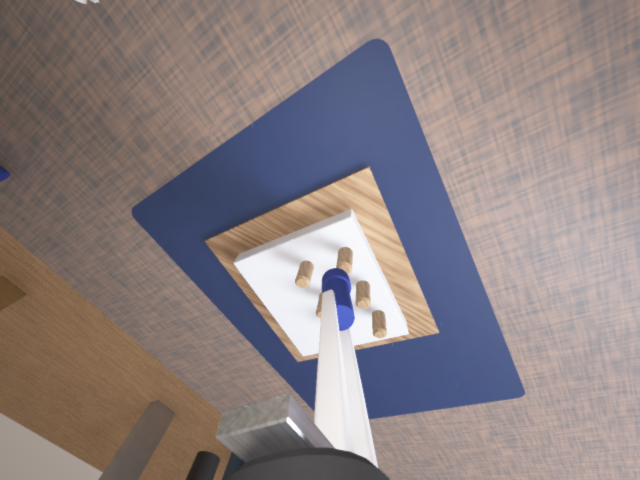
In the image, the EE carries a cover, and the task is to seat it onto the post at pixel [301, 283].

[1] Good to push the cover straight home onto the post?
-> Not yet. Swing the cover's tail end 5.4° left and 12.9° farther from the camera, pivoting on its leading end. Move the cover 26.3 mm left and 15.2 mm farther from the camera. Then slide it straight on.
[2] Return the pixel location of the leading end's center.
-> [335, 280]
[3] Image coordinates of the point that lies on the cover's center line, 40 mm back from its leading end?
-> [338, 309]
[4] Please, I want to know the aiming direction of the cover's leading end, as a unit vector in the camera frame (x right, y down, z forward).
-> [0.01, -0.31, 0.95]
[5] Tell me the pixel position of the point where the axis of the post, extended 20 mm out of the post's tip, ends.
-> [296, 299]
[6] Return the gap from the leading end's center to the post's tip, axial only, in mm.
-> 4.9 mm
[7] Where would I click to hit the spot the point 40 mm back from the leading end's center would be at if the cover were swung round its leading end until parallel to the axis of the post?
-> [330, 318]
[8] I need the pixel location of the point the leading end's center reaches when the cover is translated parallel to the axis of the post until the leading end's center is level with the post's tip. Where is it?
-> [336, 276]
